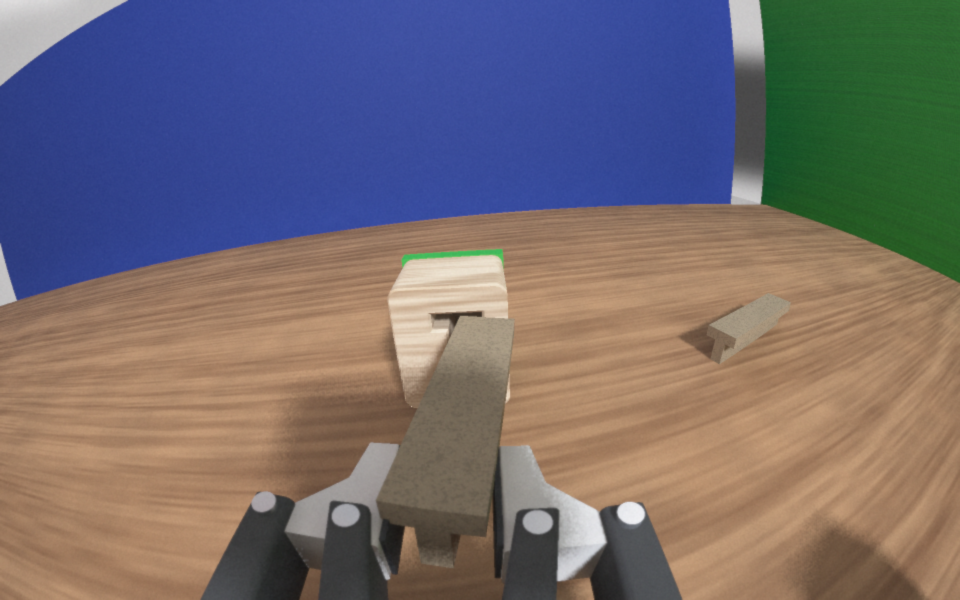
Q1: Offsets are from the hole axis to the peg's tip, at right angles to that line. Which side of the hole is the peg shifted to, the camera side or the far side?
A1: The camera side, 4.0 mm.

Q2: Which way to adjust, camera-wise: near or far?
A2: Far.

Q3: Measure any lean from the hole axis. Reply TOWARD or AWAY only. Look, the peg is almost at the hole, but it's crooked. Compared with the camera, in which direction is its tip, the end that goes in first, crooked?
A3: AWAY

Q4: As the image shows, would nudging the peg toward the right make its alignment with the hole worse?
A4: Yes

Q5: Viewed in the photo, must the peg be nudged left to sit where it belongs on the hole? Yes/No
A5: Yes

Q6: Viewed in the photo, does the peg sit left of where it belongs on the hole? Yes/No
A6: No

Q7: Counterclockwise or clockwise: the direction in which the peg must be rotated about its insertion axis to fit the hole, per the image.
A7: counterclockwise

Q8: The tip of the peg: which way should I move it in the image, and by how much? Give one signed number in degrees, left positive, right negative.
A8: 8°

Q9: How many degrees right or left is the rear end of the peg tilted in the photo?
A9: 8° left.
